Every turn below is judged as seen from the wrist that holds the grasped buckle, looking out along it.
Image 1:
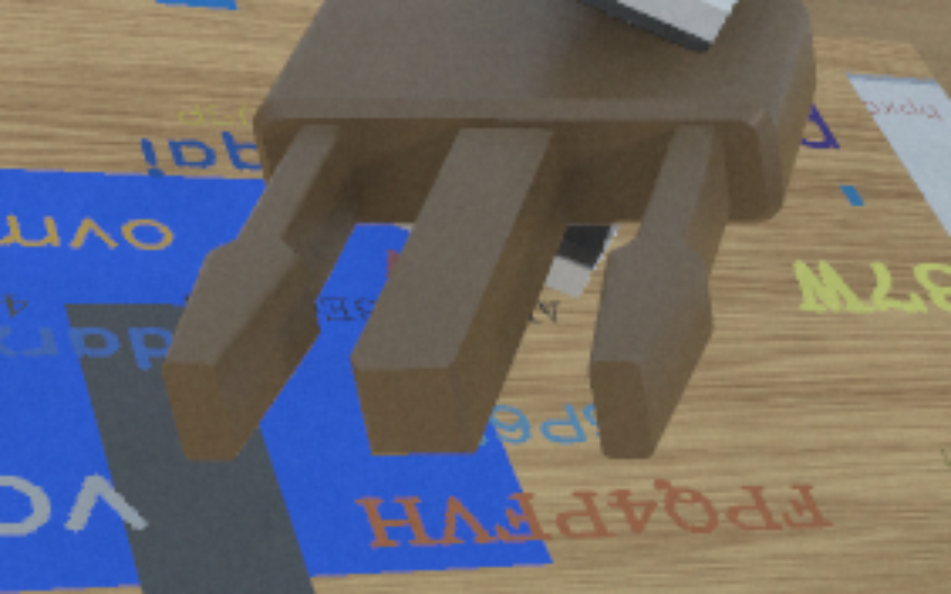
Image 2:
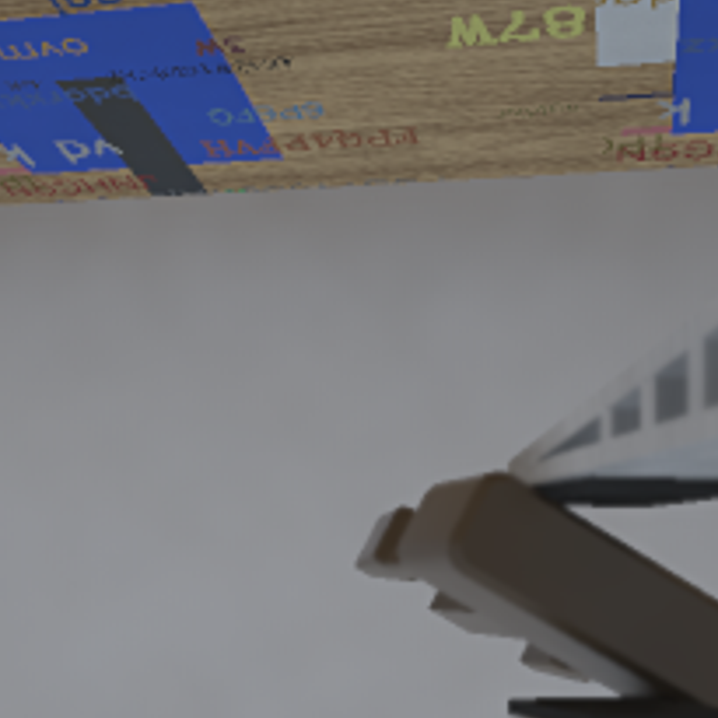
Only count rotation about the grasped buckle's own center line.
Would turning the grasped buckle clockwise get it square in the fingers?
No
